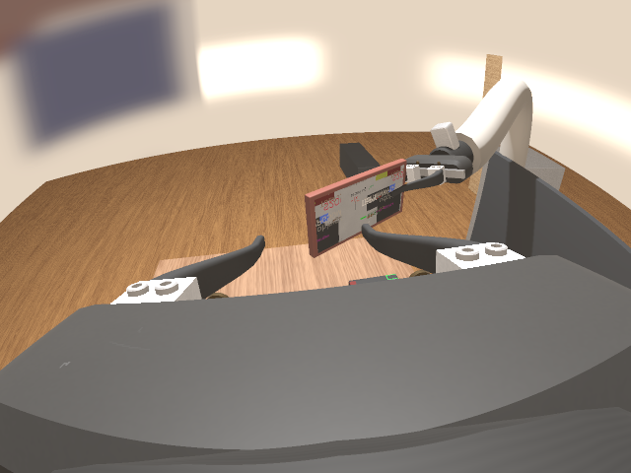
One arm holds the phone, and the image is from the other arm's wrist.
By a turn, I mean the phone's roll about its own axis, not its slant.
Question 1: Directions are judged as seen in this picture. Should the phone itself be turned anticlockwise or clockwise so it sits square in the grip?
Anticlockwise
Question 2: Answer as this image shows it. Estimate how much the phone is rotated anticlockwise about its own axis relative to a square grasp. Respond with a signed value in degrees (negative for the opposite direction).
-16
